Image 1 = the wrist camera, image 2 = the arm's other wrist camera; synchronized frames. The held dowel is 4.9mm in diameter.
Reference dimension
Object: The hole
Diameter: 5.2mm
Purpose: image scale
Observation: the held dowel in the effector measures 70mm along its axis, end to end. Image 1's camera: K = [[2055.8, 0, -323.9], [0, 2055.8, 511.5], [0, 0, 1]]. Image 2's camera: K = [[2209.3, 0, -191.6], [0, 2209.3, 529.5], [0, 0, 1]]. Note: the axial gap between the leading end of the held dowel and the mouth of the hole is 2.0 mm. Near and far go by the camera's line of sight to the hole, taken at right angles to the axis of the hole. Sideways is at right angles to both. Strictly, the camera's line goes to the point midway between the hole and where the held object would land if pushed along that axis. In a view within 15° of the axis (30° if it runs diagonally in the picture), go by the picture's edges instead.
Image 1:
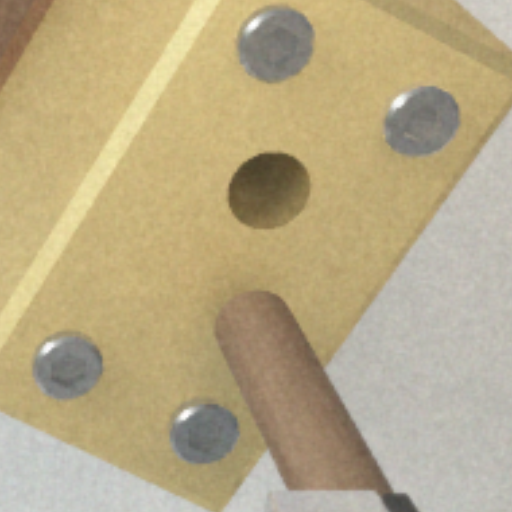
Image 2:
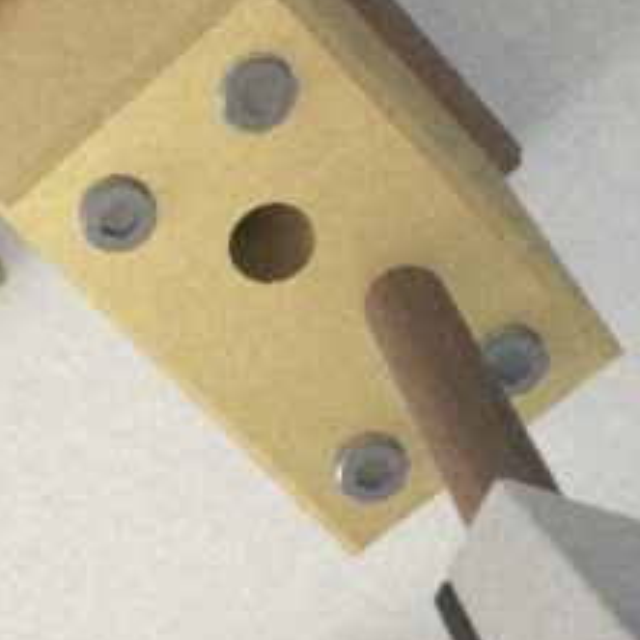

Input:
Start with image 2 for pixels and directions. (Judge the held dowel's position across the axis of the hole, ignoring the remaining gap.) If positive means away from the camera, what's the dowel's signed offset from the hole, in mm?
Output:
+6.4 mm
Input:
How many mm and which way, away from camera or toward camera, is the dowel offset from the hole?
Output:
6.4 mm away from the camera.
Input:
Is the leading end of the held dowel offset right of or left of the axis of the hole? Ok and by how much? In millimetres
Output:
5.4 mm right
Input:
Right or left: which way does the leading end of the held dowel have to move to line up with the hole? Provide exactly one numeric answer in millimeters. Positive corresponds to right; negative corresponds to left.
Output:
-5.4
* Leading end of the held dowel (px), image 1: (253, 325)
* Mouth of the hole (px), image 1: (269, 191)
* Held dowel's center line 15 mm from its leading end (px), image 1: (307, 429)
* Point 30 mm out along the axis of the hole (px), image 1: (396, 394)
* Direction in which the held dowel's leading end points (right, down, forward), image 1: [0.04, -0.48, 0.88]
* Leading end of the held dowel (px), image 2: (404, 303)
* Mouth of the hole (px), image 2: (272, 243)
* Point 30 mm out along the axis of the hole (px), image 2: (377, 493)
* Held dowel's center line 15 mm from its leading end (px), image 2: (466, 421)
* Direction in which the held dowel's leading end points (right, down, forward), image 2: [0.01, -0.51, 0.86]
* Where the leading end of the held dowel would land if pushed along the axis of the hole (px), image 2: (397, 289)
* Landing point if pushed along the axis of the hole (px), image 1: (246, 313)
